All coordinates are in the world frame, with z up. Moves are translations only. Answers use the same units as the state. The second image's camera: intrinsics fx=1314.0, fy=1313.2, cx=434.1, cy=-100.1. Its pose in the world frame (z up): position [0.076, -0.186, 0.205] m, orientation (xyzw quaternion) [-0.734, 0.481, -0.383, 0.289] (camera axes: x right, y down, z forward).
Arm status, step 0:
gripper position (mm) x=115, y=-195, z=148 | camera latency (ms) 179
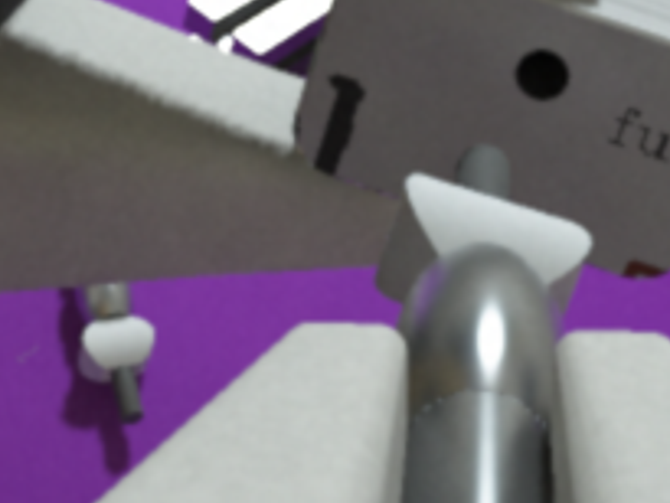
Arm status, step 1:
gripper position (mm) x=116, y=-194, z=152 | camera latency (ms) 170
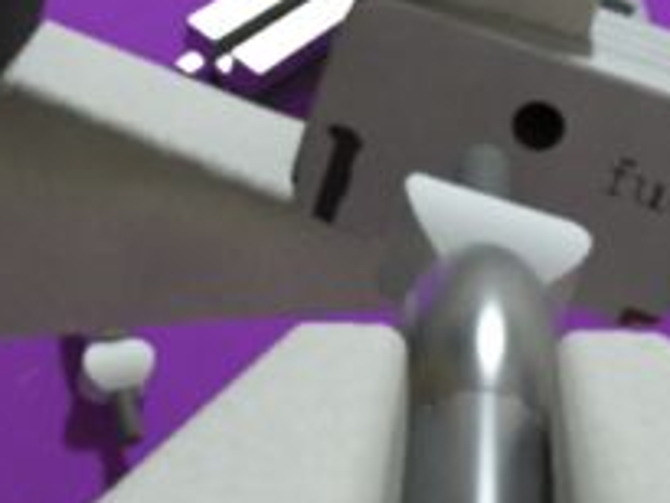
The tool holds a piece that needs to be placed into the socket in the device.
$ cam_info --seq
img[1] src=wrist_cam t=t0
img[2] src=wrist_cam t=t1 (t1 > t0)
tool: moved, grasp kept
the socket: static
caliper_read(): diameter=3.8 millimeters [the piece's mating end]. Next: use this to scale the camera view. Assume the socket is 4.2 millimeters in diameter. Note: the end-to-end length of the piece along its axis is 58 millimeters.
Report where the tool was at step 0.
x=115, y=-195, z=148
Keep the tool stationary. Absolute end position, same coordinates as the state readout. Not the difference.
x=116, y=-194, z=152
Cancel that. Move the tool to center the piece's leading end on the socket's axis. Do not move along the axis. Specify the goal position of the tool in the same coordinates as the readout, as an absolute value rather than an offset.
x=116, y=-198, z=153
